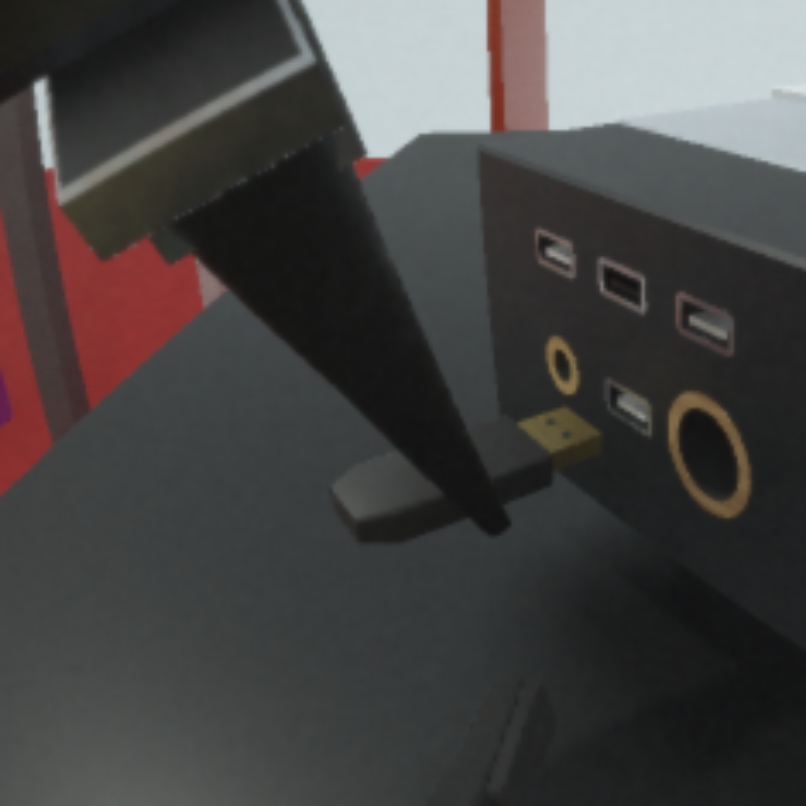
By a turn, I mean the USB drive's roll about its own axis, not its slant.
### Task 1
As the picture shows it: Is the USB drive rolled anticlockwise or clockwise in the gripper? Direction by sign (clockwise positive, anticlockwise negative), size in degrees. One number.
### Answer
-20.7
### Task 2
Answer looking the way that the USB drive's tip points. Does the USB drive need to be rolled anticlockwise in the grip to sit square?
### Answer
No
